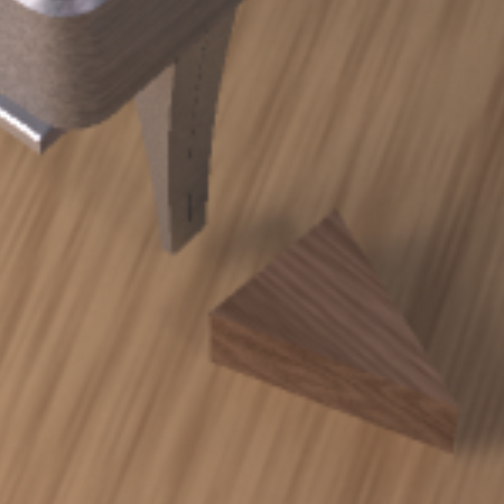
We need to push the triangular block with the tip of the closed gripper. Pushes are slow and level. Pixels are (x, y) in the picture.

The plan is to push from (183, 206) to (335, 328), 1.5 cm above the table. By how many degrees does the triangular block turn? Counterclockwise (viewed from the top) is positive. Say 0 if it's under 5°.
0

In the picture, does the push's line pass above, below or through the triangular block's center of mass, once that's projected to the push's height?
Through it
